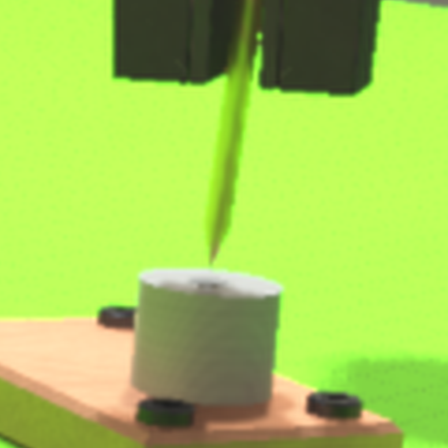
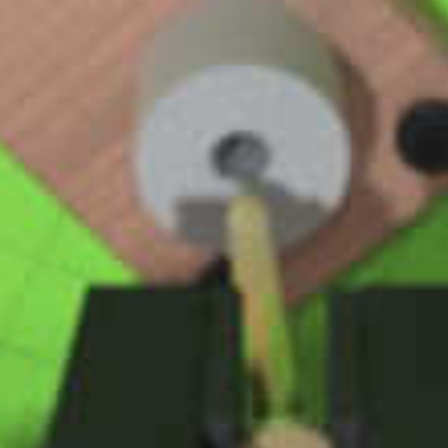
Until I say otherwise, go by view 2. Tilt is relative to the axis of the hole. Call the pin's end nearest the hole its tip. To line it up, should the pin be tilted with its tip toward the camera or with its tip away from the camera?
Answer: Tilt it 2° with its tip away from the camera.
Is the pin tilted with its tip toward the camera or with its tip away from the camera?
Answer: It's tilted 2° with its tip toward the camera.
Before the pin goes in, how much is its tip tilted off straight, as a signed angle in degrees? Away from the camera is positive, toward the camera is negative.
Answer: -2°
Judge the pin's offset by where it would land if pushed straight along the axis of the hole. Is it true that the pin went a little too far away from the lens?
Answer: Yes
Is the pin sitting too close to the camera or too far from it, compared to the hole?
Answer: Too far
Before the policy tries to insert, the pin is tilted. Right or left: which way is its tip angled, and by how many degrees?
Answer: Left, 3 degrees
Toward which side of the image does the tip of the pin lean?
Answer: Left
